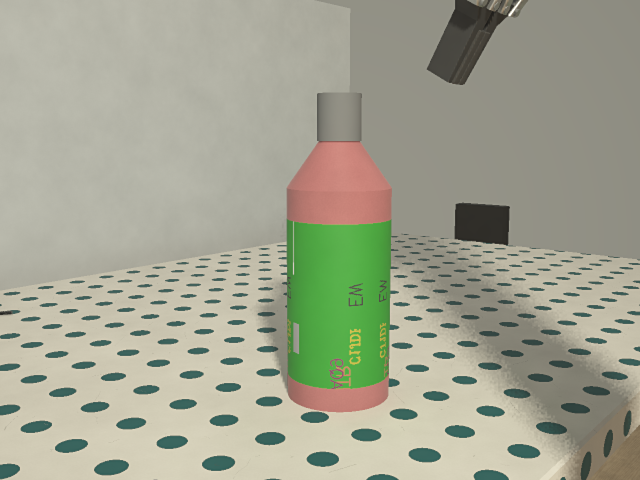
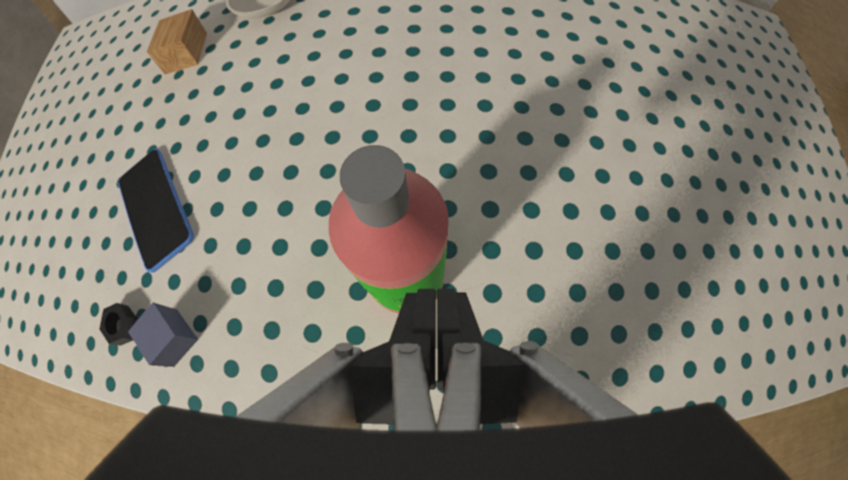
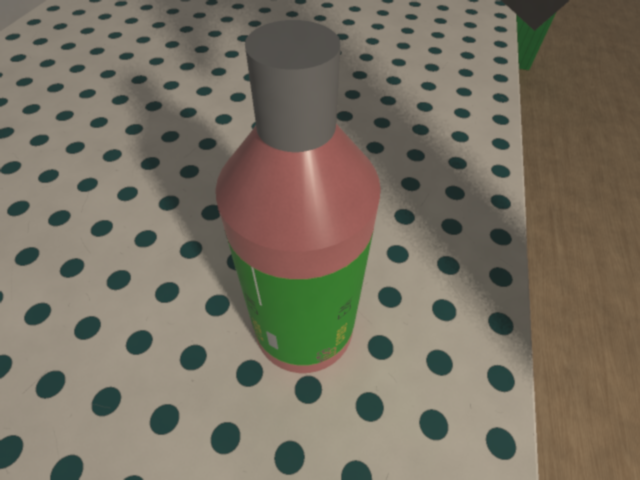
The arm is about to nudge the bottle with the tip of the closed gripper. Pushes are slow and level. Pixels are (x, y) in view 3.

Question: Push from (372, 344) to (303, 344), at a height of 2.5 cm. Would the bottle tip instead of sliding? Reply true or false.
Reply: false
